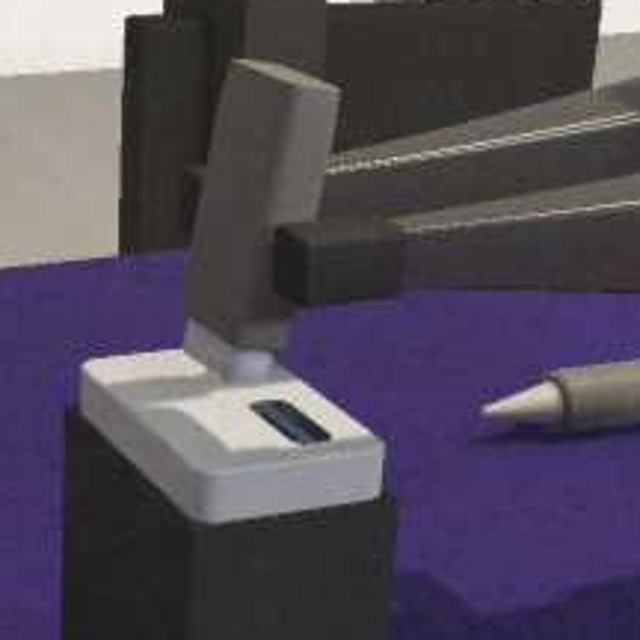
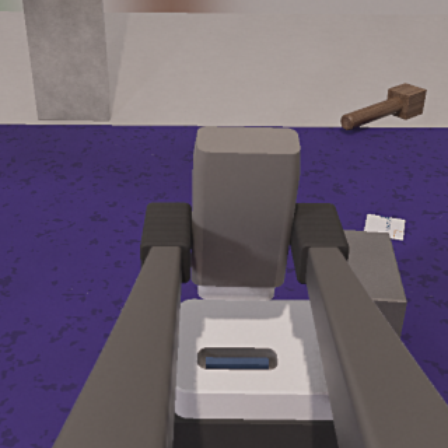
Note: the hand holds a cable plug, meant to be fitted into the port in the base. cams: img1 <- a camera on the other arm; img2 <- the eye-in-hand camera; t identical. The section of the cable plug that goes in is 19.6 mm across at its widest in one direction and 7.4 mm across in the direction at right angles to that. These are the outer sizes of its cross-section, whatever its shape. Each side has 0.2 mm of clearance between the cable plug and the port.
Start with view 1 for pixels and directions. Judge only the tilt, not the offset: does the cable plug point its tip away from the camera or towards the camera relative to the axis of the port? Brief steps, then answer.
If it were straight, the cable plug would be seen about 70° from end-on
It's seen about 76° from end-on
Its rear end leans 76 - 70 = 6° away from the camera, so its tip points towards the camera
So: towards
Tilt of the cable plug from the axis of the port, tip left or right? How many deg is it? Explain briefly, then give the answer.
Tip at [222, 367]
30 mm back along its center line: [261, 185]
If it were straight, that would be at [232, 186]
The difference has a component of 28.5 px right
At about 6.38 px/mm, that's 28.5 / 6.38 = 4.5 mm
Its rear end leans asin(4.5 / 30) = 9° that way, so its tip points left
So: 9 deg left
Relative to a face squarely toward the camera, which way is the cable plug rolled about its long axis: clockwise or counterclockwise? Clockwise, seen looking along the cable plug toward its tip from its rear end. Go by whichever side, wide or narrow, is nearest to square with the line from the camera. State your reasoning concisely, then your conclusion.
Across its tip, its midline runs from [202, 366] to [242, 369]
Square to the camera, that would run from [200, 363] to [244, 372]
So it's rolled about 30° counterclockwise
So: counterclockwise
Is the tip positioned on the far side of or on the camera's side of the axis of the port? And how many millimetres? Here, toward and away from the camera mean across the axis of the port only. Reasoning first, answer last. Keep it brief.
View 1: tip at [222, 367], port at [289, 421]
View 2: tip at [235, 289], port at [237, 358]
Let g be the gap along the axis, d the offset away from view 1's camera, and s the offset to the right in view 1
s ≈ -11.6 mm
In view 1 it looks 8.0 mm out along the axis: 0.93 g + 0.37 d + 0.01 s = 8.0
In view 2 it looks -1.0 mm across the axis (right is positive): 0.91 d - 0.41 s = -1.0
Solving: g = 11.2 mm, d = -6.3 mm
So: 6.3 mm to the camera's side
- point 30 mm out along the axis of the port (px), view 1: [301, 247]
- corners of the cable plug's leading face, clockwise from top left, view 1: [177, 348], [216, 351], [269, 388], [228, 385]
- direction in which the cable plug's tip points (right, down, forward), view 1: [-0.18, 0.90, 0.39]
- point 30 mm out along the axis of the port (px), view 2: [240, 259]
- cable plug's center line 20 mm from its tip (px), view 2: [240, 233]
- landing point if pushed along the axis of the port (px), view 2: [234, 323]
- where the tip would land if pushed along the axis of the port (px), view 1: [219, 431]
